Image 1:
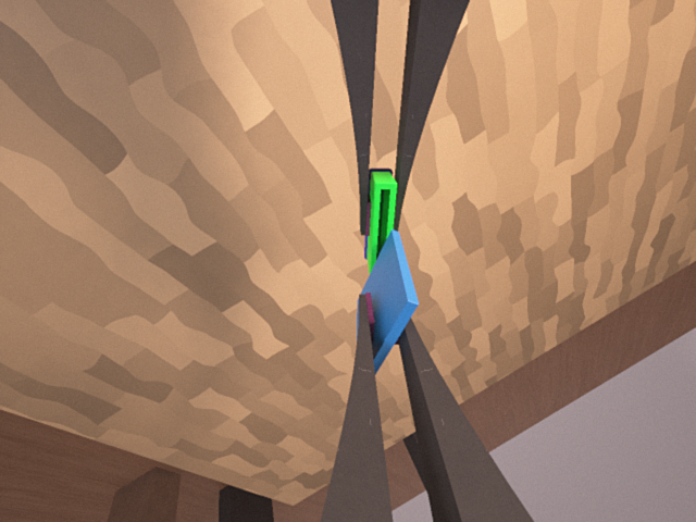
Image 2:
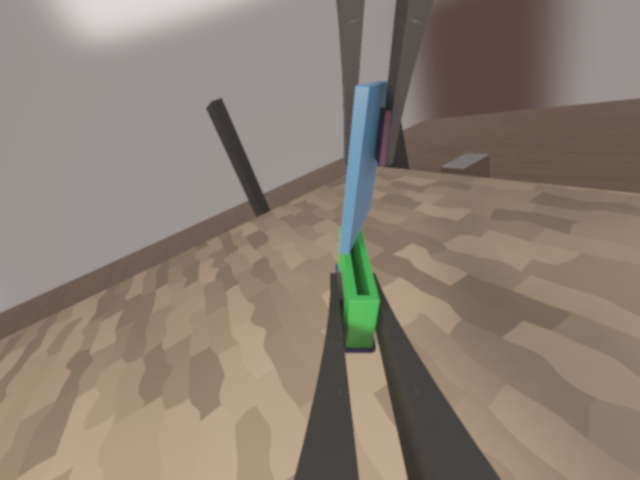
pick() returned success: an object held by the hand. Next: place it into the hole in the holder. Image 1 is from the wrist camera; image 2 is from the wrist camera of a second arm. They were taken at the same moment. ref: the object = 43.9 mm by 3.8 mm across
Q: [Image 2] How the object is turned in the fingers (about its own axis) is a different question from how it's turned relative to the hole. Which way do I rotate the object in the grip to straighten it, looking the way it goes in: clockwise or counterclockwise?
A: counterclockwise
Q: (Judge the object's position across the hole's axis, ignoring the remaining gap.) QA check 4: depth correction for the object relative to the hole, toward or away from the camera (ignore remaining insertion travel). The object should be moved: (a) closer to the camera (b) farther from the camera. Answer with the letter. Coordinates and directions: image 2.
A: a
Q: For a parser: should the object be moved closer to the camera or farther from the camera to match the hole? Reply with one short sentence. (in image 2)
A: It should be moved closer to the camera.
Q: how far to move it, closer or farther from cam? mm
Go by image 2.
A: closer, 17 mm
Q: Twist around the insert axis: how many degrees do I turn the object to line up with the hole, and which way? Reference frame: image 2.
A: 20°, counterclockwise
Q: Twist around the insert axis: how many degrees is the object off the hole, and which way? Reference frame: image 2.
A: 20°, clockwise
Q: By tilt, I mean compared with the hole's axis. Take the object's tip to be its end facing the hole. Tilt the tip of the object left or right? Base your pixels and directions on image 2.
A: Right
